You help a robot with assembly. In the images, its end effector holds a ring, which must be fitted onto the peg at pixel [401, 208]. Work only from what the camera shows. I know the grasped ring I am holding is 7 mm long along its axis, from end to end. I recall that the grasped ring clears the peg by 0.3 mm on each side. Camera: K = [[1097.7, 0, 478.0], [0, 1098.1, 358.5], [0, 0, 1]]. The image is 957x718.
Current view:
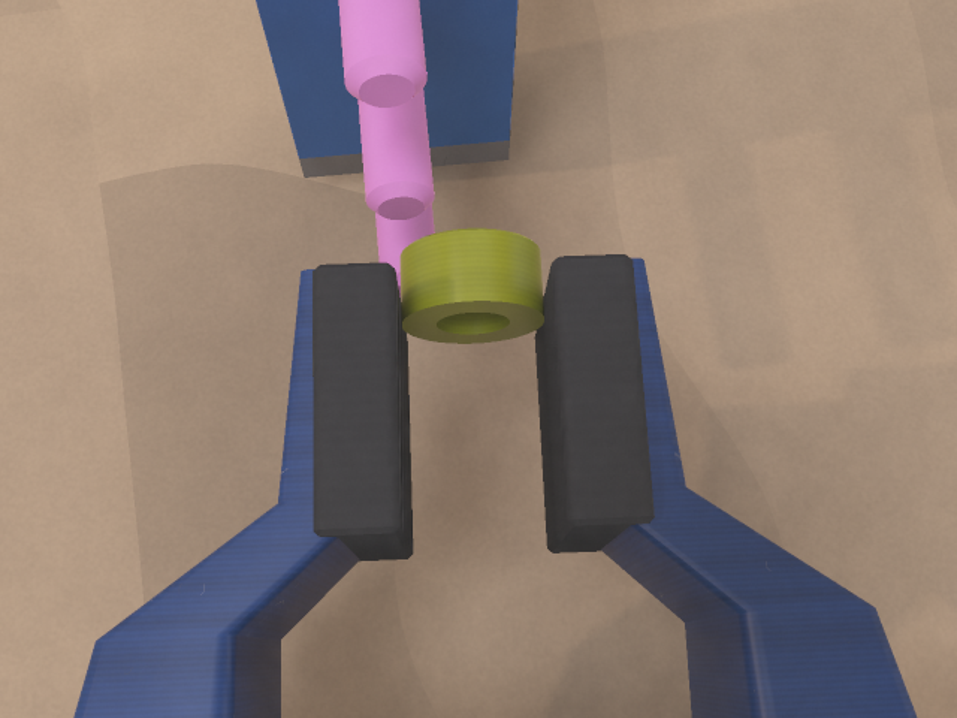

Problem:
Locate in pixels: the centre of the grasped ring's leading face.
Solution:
(470, 253)
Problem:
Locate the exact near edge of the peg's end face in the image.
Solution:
(399, 197)
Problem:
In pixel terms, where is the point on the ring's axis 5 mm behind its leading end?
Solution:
(472, 300)
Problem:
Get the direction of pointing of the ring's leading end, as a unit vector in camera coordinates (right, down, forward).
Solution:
[-0.04, -0.96, 0.26]
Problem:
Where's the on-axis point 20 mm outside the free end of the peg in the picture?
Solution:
(418, 401)
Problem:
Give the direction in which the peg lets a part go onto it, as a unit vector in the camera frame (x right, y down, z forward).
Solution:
[-0.10, -0.93, 0.36]
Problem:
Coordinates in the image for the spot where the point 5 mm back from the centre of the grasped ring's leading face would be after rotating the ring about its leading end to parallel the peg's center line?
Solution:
(475, 298)
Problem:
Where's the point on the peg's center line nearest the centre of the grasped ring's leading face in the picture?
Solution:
(403, 234)
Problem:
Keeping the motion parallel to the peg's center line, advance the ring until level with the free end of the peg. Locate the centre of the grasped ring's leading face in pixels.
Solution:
(467, 229)
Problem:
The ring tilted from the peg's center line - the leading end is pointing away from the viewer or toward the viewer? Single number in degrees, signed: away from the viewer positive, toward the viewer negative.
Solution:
-5.9
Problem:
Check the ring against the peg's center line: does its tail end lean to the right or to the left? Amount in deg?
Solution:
left, 3.6 deg
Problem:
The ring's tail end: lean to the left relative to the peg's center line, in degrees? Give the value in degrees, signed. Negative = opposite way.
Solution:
3.6
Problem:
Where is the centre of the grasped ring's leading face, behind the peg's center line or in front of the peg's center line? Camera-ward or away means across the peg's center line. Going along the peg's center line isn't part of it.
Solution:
behind
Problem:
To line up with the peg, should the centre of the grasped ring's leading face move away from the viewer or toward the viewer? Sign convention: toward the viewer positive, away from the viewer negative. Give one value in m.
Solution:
0.0057
